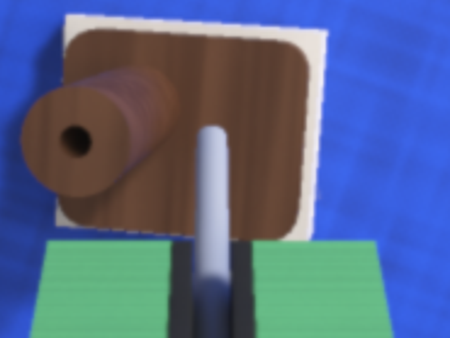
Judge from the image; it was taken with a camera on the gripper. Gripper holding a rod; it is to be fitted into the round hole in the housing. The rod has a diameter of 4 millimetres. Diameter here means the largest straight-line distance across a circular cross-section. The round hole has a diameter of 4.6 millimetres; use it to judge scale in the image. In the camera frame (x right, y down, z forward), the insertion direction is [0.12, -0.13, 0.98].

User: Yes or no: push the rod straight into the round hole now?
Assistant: No. Swing the rod's rear end 6.1° to the left and 23.5° toward the top of the picture, pivoting on its tip. Shift the rod 19.2 mm to the left and 1.0 mm toward the bottom of the picture. Then push it straight in.

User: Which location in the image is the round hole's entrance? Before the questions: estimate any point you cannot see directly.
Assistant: (75, 141)

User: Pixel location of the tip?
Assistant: (211, 138)

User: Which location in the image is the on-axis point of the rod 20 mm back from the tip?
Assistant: (211, 223)

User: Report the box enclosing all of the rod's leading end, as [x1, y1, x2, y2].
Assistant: [196, 125, 226, 151]

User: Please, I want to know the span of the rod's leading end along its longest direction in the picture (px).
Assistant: 30 px

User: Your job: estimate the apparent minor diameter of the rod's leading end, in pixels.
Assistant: 26 px

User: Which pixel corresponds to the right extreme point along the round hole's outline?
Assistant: (92, 141)

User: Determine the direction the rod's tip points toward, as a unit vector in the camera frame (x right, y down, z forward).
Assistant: [0.00, -0.52, 0.86]

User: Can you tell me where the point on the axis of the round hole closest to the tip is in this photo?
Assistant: (70, 144)

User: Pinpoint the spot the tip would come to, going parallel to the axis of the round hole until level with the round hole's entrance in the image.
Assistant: (214, 136)
